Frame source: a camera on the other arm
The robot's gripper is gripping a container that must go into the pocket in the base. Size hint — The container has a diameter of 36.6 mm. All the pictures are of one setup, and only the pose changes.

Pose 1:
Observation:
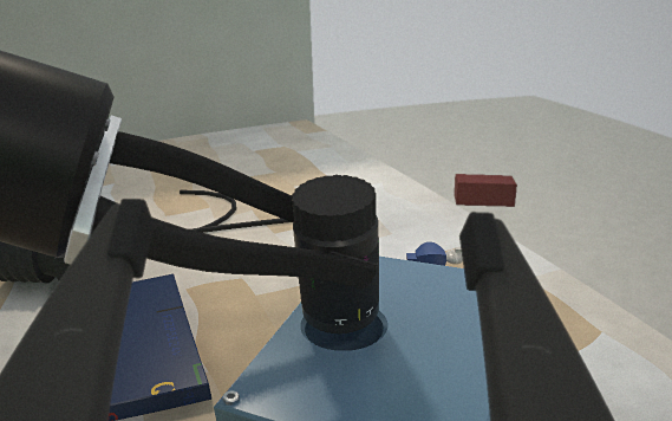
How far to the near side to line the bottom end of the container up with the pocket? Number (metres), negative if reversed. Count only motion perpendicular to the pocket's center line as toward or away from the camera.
+0.0047

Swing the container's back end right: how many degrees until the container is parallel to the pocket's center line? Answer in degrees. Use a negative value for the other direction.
+2

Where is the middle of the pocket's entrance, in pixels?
(344, 324)

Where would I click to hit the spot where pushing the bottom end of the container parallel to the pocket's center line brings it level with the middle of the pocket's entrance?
(340, 318)

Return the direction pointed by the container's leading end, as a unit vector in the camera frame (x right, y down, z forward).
[0.07, 0.85, 0.52]

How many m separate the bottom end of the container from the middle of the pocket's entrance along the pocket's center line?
0.0049 m

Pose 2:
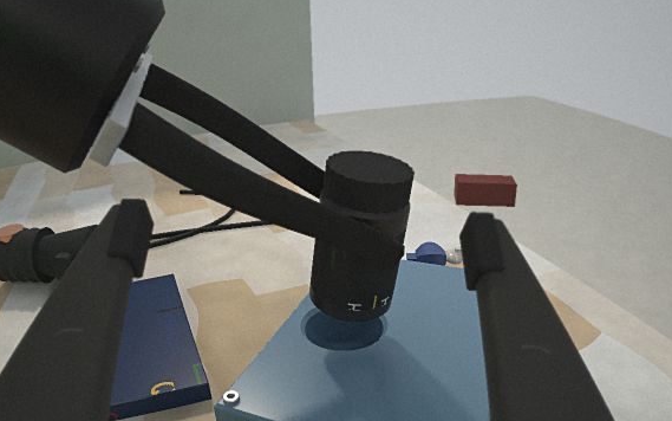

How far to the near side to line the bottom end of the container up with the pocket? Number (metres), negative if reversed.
-0.0082

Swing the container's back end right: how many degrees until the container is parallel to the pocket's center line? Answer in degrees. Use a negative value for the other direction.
-8

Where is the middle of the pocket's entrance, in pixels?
(344, 324)

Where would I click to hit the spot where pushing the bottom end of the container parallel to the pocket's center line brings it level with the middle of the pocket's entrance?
(350, 334)

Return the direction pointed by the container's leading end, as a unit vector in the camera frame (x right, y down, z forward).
[-0.10, 0.89, 0.45]

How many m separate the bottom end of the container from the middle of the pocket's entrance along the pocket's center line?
0.0190 m

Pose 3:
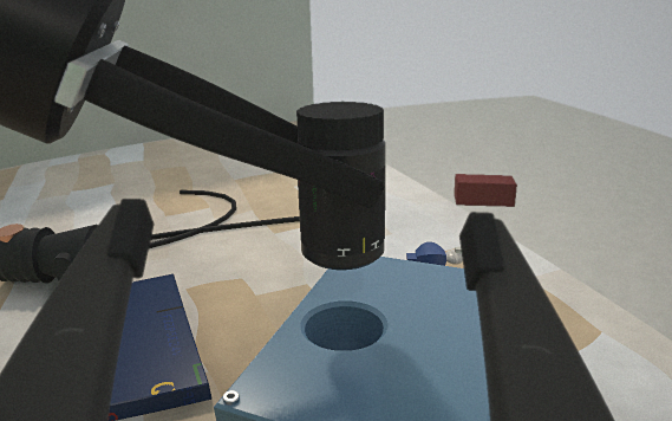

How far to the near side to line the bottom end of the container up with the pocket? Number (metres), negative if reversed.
0.0000

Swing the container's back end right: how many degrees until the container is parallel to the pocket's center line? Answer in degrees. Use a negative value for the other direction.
0

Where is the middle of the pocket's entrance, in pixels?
(344, 324)

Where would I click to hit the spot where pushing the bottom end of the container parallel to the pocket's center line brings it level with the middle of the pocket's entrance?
(344, 324)

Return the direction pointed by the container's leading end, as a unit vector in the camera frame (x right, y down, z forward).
[0.04, 0.92, 0.40]

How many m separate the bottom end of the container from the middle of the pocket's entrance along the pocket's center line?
0.0385 m

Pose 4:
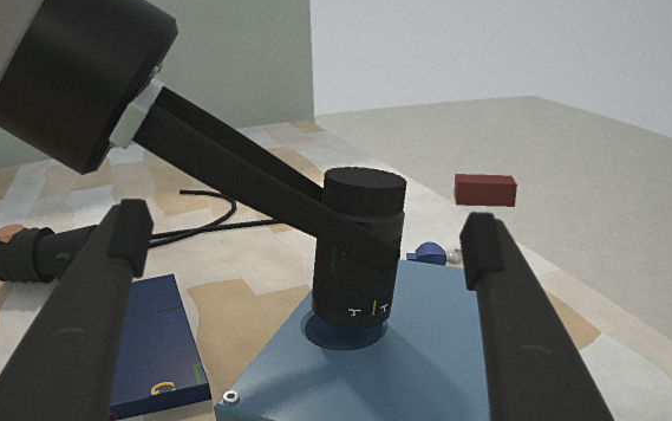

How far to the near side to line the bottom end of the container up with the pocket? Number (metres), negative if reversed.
-0.0041

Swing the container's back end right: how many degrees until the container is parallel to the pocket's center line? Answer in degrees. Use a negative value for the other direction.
-6

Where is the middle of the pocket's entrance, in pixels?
(344, 324)

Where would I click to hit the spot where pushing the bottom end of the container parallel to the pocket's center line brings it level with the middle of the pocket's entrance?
(350, 329)

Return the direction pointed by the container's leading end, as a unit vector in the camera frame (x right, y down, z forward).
[-0.08, 0.94, 0.32]

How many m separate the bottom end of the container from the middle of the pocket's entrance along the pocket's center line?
0.0101 m

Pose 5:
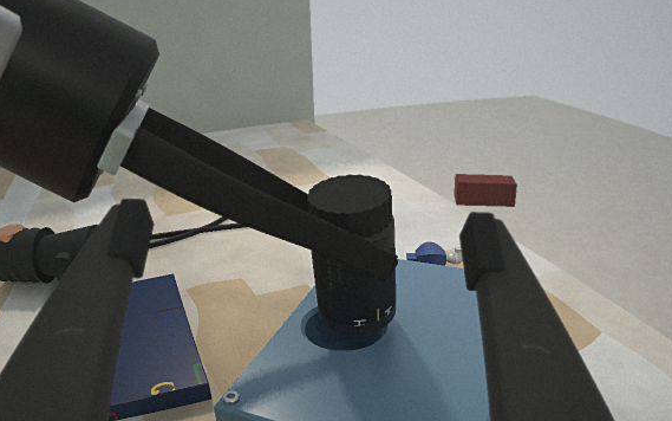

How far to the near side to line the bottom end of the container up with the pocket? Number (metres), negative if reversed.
+0.0019

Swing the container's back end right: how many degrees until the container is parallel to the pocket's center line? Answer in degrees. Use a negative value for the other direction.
+3

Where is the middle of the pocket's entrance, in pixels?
(344, 324)

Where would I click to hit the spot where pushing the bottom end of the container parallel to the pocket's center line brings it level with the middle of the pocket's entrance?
(357, 321)

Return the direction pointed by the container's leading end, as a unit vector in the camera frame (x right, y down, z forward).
[0.09, 0.86, 0.50]

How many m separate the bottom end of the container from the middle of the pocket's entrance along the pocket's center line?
0.0055 m

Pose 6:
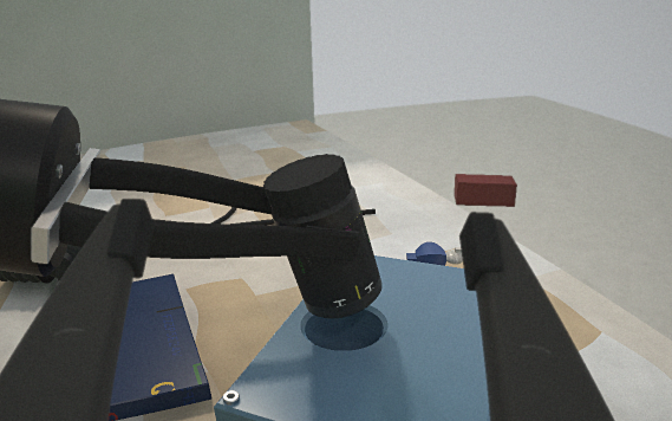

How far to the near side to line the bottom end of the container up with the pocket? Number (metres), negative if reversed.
-0.0001

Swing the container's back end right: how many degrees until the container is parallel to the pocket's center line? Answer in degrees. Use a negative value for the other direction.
+15

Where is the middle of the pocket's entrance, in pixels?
(344, 324)

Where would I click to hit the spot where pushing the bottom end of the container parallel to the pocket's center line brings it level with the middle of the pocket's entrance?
(344, 324)

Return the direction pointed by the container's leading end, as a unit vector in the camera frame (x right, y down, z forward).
[0.29, 0.86, 0.42]

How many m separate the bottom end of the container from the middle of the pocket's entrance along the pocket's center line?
0.0158 m

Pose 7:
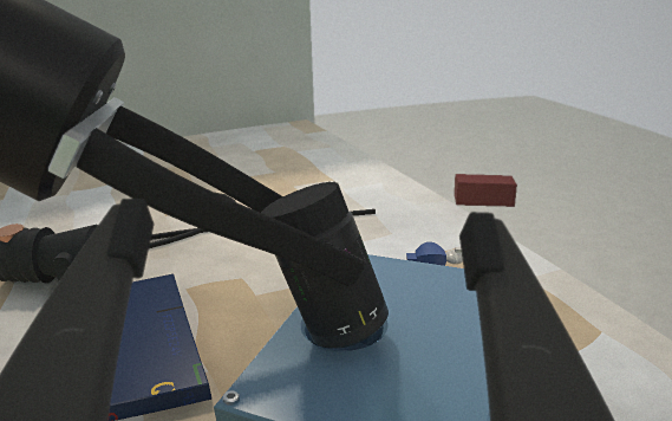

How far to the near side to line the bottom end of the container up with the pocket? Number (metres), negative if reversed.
-0.0120

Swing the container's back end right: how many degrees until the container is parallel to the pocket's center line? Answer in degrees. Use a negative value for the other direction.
+19

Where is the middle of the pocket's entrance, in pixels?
(344, 324)

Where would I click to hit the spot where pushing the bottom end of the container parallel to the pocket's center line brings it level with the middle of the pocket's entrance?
(351, 339)

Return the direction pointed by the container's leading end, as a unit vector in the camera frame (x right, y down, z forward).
[0.36, 0.89, 0.27]

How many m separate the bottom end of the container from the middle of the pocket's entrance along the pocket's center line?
0.0068 m
